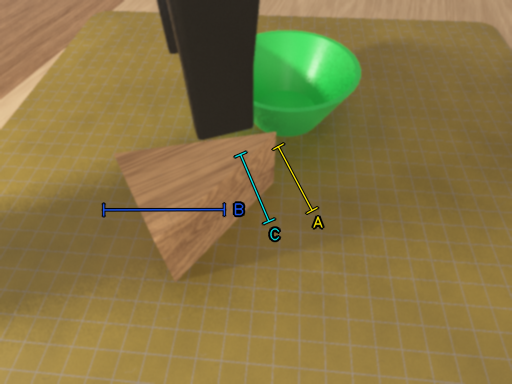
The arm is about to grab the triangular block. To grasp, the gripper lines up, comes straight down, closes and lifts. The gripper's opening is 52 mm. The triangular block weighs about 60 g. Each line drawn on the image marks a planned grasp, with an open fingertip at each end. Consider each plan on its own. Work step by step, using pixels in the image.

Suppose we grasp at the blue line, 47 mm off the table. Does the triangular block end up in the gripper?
Open fingertips: (103, 209) and (224, 209)
Way in: clear.
Between the pads: nothing. They close 4 mm short of it.
Answer: No

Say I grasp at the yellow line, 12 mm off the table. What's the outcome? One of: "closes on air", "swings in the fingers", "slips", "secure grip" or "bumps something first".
Open fingertips: (278, 146) and (312, 210)
Way in: a finger hits the bowl at (260, 107).
Answer: bumps something first
